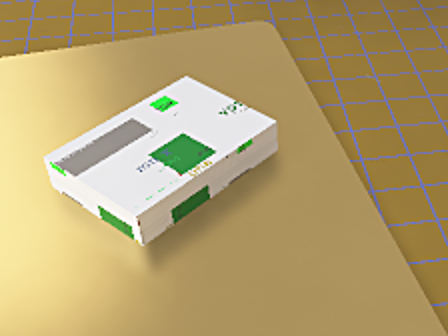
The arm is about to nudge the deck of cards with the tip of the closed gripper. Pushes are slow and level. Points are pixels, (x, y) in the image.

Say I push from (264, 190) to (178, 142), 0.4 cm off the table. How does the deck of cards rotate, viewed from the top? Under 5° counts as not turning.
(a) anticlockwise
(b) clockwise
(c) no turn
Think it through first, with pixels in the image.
In the image, it goes mostly left.
The center of mass is at (166, 153). Projected to the push's height, it's at (167, 160).
The push's line passes above the center of mass.
Pushing left, above the center of mass, turns it counterclockwise.
Answer: a
